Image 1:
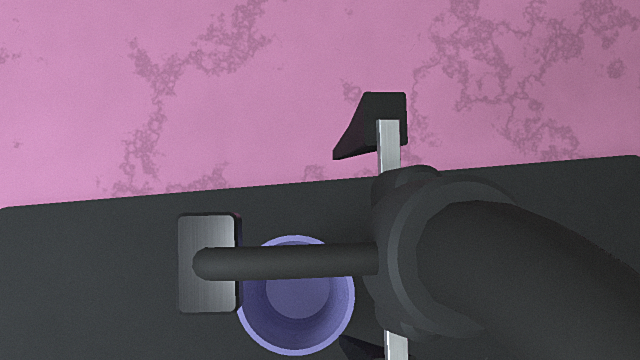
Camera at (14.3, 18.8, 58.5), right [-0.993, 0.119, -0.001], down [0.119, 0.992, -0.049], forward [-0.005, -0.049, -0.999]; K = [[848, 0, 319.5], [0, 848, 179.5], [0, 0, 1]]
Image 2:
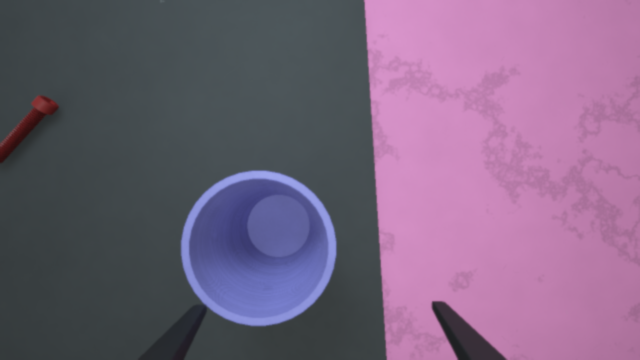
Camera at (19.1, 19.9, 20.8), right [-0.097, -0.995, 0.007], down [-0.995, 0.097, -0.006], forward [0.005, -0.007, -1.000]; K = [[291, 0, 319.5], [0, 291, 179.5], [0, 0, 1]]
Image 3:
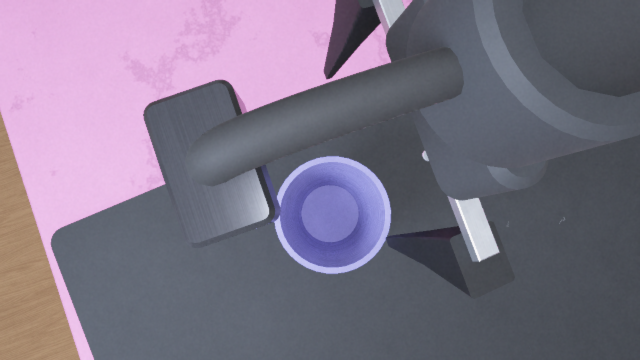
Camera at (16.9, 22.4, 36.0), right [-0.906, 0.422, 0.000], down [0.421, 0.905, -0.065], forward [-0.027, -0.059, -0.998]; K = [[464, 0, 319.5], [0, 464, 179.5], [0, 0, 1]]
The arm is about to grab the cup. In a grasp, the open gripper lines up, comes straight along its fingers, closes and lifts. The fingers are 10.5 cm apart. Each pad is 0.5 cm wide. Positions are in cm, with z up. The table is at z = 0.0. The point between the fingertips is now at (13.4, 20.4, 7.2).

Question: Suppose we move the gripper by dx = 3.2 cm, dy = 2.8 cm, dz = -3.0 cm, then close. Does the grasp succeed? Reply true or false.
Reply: true

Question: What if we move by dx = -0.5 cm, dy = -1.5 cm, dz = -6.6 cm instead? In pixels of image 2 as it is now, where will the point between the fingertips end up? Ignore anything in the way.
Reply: (341, 270)

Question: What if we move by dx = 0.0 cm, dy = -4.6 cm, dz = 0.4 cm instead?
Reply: (420, 299)

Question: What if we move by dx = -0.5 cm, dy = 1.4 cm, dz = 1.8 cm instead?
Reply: (286, 342)

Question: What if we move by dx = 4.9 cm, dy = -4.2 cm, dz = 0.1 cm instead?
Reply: (399, 193)

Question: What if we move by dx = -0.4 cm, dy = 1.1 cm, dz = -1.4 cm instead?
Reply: (297, 303)

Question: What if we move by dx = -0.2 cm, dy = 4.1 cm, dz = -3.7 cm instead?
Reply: (251, 289)
